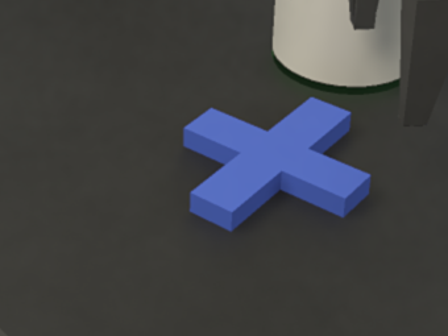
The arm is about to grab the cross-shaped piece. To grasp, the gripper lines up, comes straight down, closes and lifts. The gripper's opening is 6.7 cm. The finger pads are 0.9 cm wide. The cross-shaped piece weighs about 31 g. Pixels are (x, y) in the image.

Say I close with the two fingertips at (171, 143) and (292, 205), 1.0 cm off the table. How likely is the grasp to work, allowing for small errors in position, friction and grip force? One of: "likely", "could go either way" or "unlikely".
could go either way
